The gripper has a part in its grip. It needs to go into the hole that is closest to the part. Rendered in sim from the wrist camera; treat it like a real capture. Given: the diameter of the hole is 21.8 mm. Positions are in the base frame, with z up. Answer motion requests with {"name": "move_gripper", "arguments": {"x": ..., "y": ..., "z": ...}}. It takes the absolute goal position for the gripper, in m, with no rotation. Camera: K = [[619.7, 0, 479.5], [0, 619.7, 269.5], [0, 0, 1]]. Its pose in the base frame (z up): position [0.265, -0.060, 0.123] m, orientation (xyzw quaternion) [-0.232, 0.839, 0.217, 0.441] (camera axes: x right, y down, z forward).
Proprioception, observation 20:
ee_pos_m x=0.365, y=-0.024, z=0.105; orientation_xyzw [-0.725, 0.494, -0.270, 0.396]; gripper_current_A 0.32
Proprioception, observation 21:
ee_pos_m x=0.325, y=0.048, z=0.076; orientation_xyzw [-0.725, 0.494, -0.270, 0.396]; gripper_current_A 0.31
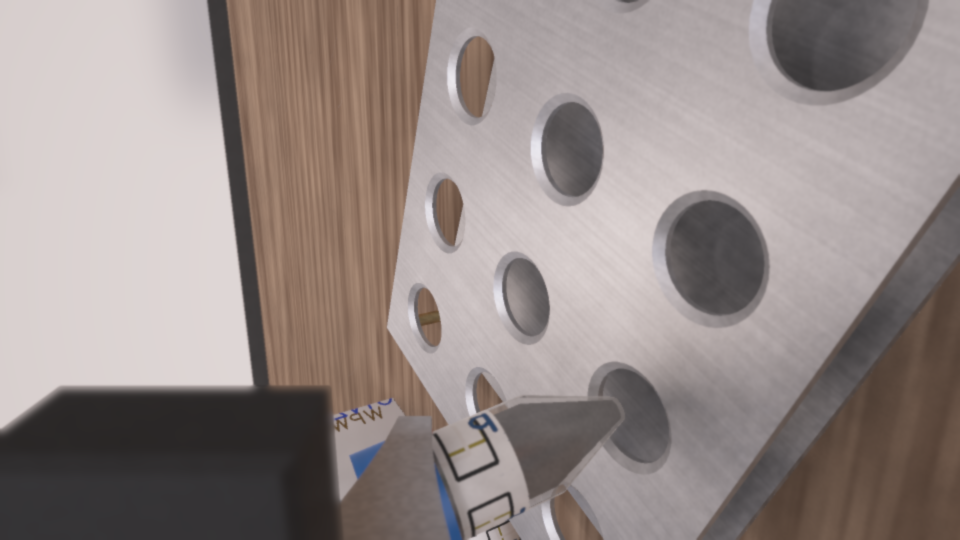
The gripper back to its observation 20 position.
{"name": "move_gripper", "arguments": {"x": 0.365, "y": -0.024, "z": 0.105}}
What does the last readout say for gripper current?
0.31 A
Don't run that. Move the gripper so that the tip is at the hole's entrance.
{"name": "move_gripper", "arguments": {"x": 0.325, "y": 0.054, "z": 0.071}}
